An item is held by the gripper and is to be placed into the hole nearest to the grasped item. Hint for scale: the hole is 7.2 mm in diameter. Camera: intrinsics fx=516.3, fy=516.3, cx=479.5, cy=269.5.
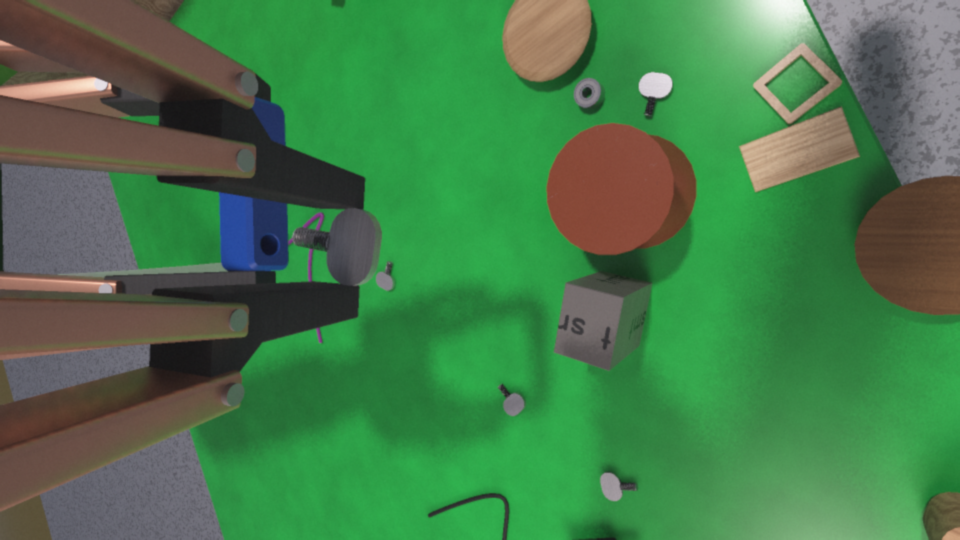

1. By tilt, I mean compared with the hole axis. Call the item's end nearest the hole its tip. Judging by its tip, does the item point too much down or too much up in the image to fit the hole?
up
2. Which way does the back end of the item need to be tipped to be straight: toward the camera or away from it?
The back end needs to be tipped toward the camera.
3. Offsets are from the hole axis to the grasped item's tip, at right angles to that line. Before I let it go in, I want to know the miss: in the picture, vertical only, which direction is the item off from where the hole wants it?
Up
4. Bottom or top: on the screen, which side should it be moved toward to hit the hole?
bottom
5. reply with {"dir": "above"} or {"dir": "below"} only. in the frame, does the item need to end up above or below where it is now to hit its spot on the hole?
{"dir": "below"}
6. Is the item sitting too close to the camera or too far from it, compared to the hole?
Too close
